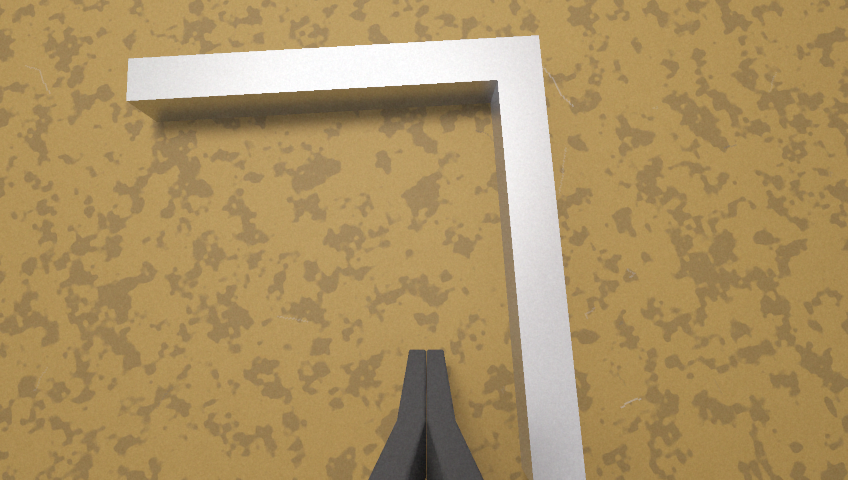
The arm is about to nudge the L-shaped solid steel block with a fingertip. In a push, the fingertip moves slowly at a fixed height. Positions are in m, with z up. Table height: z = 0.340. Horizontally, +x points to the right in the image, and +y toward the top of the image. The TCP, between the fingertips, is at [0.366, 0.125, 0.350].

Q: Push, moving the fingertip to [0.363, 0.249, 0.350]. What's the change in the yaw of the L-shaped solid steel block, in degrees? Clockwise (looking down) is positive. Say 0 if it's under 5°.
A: 0

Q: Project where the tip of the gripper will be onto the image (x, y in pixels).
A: [418, 28]
